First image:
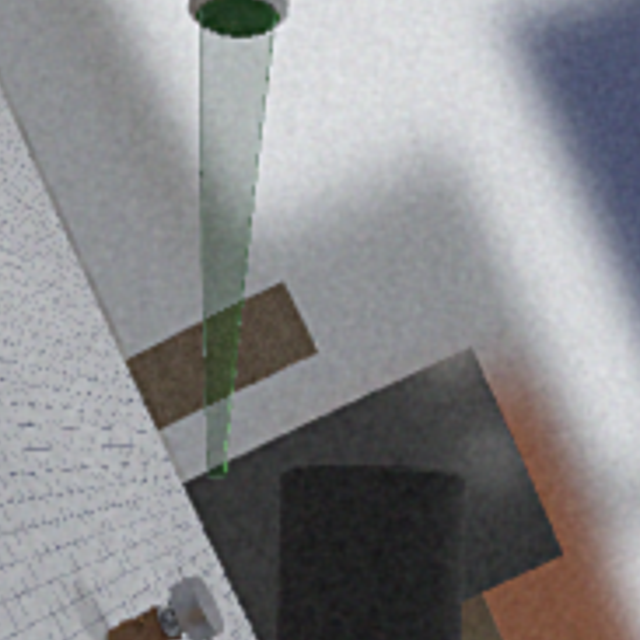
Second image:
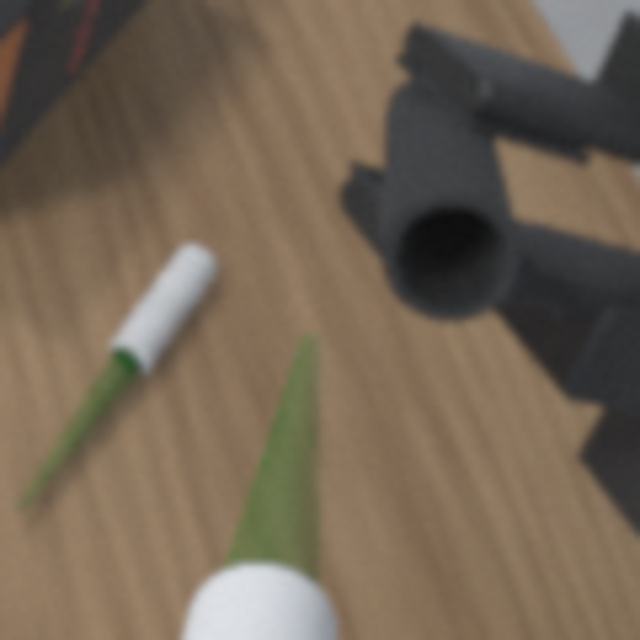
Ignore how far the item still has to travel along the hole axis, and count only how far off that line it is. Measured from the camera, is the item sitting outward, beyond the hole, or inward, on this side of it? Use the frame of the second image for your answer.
Outward
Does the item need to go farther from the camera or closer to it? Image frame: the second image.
Closer to the camera, by 9.9 mm.
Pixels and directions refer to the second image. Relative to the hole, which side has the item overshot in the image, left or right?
Left
